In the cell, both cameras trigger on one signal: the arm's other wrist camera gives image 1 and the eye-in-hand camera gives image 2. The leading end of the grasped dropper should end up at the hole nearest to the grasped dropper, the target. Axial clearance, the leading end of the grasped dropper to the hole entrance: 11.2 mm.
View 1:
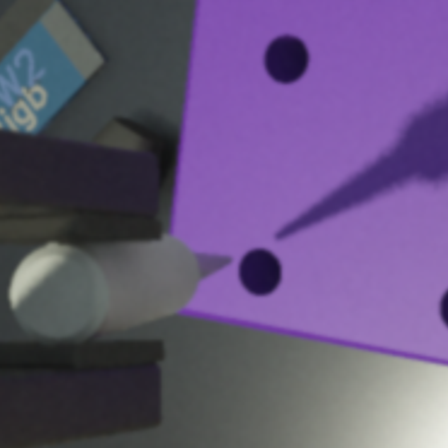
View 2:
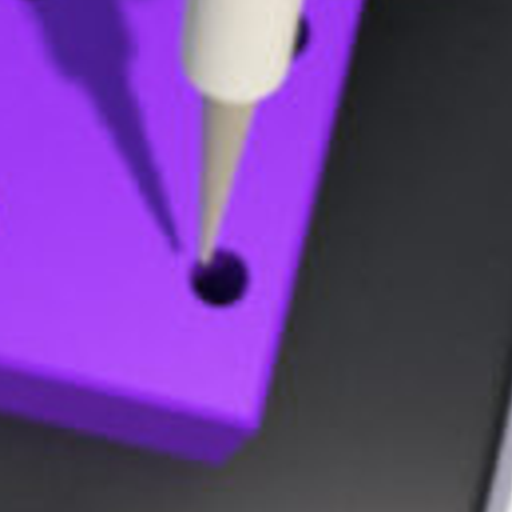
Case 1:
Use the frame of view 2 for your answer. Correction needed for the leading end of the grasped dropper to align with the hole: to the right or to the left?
right

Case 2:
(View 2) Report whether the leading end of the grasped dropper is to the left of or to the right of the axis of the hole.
left

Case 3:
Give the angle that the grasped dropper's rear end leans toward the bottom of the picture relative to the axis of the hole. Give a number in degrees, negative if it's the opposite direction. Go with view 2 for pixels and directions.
-15

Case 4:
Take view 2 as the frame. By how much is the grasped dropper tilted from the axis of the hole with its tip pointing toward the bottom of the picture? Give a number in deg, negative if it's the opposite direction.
15
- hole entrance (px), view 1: [260, 272]
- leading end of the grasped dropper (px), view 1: [228, 259]
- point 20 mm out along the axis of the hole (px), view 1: [201, 281]
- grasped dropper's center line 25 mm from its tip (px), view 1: [193, 267]
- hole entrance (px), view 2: [219, 278]
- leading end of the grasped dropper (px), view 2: [204, 258]
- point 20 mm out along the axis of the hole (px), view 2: [231, 248]
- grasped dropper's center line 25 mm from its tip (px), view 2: [219, 156]
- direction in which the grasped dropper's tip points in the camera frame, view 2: [-0.06, 0.25, 0.97]
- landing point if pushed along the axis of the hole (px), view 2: [198, 274]
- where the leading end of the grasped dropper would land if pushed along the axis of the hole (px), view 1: [260, 255]
